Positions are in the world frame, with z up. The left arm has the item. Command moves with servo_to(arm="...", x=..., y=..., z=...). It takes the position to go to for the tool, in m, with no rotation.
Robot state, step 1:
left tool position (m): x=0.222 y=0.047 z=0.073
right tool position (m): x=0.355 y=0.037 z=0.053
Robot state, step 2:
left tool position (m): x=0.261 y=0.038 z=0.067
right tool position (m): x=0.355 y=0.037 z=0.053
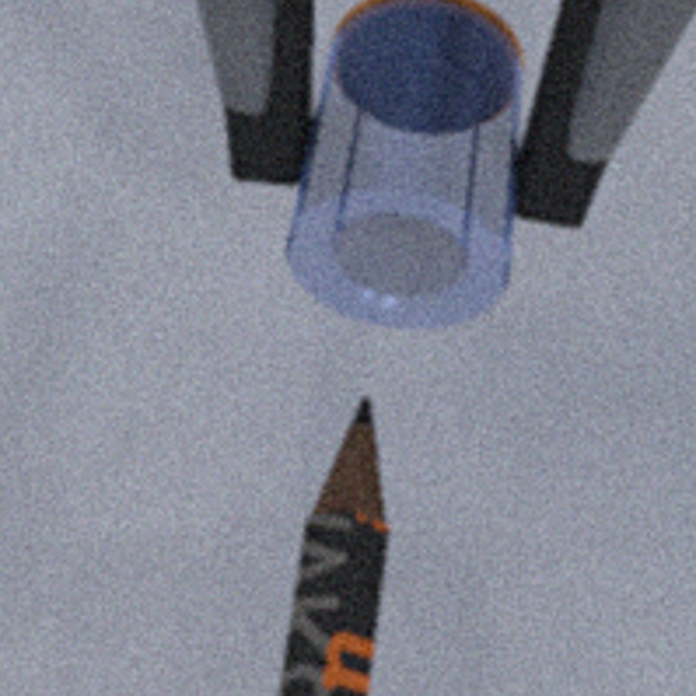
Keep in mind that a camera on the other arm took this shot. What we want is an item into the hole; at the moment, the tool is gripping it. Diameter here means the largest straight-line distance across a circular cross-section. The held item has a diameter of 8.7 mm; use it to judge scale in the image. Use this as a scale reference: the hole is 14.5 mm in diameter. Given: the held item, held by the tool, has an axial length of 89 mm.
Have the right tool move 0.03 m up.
servo_to(arm="right", x=0.355, y=0.037, z=0.083)
